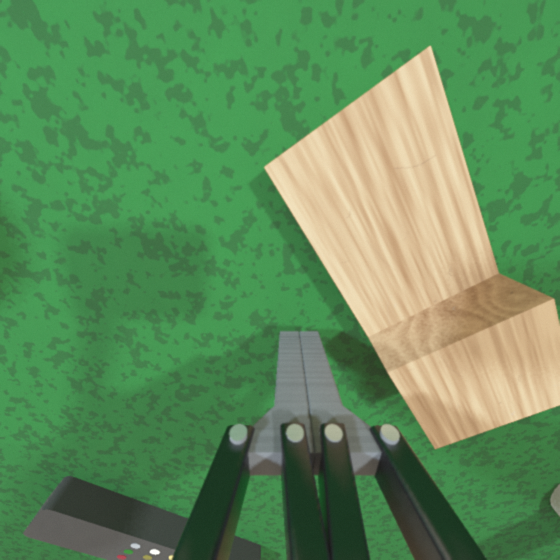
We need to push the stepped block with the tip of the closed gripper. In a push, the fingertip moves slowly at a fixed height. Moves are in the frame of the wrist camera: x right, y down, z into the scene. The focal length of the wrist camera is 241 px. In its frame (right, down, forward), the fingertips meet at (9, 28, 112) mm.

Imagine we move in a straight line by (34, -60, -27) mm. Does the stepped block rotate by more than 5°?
Yes.

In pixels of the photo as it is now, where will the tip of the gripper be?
(400, 190)

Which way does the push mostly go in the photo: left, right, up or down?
up
